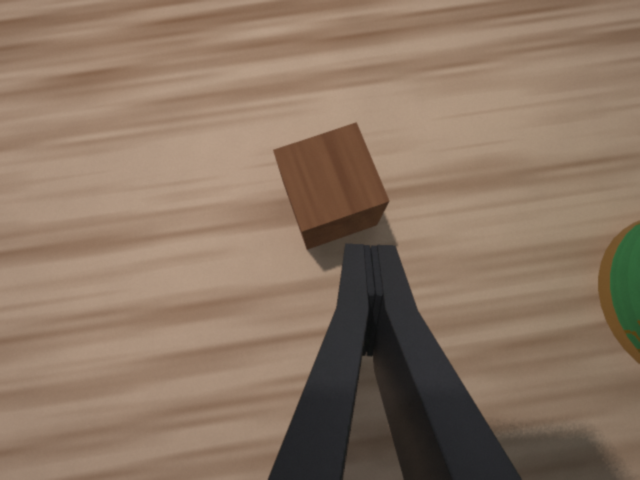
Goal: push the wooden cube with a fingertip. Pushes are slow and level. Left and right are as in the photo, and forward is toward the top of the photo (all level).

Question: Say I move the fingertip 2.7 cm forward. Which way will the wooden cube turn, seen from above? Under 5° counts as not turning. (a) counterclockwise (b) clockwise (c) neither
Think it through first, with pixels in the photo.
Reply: The push goes from [366, 277] to [364, 179].
In the photo, it goes mostly up.
The center of mass is at [329, 191]. Projected to the push's height, it's at [329, 182].
The push's line passes right of the center of mass.
Pushing up, right of the center of mass, turns it counterclockwise.
Answer: a

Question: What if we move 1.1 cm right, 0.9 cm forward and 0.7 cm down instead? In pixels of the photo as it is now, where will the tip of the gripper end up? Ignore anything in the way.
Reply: [402, 249]

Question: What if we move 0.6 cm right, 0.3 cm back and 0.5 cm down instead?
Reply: [386, 292]
